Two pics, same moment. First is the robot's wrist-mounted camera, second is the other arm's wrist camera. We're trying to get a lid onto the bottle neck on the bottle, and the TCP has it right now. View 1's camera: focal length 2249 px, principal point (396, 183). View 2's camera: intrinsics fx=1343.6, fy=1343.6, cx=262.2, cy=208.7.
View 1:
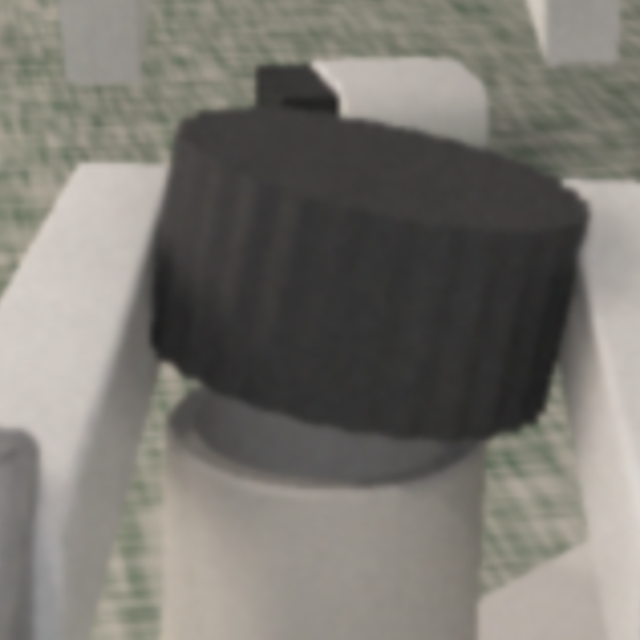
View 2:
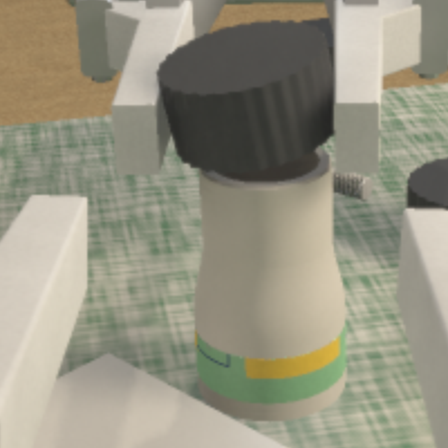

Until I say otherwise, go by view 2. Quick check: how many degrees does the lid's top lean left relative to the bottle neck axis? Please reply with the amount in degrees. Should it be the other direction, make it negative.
10
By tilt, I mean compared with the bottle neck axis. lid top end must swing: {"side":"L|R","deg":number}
{"side":"R","deg":10}
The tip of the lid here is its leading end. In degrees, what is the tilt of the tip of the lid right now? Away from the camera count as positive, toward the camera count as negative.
+4°
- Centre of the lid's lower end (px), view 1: (344, 362)
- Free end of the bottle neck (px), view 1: (326, 422)
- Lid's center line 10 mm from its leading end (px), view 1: (370, 233)
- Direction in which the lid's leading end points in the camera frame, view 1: [-0.20, 0.95, 0.22]
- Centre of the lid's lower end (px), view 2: (258, 131)
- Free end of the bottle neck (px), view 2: (265, 160)
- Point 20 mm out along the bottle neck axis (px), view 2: (261, 56)
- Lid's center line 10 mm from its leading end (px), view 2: (247, 82)
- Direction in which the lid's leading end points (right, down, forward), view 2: [0.20, 0.86, 0.48]
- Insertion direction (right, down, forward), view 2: [0.03, 0.91, 0.42]
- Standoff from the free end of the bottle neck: 5 mm
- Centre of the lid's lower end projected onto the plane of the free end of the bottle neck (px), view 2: (258, 158)
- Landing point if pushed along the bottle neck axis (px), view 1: (342, 428)
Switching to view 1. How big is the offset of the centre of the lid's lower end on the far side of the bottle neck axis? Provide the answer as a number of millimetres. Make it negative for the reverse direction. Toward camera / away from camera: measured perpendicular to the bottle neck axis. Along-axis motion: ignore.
-1
